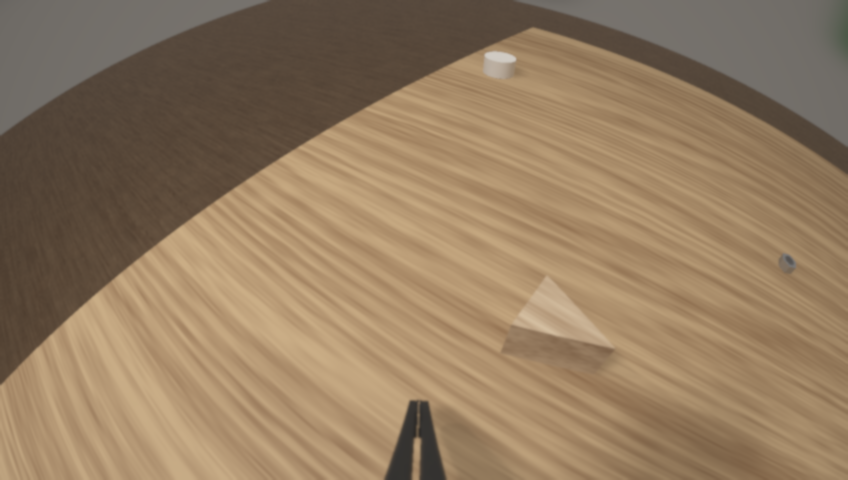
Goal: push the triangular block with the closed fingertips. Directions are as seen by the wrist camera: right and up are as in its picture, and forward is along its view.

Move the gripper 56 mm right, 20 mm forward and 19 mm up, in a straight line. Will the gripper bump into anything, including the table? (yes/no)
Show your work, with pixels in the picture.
Path of the gripper's tip: [418, 405] to [558, 335]
Height above the table: 15 mm to 15 mm
After 53 mm, a finger hits the triangular block at [546, 342].
Answer: yes

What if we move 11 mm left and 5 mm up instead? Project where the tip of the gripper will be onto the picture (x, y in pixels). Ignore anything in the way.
[388, 391]

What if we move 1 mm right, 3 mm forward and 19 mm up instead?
[420, 352]
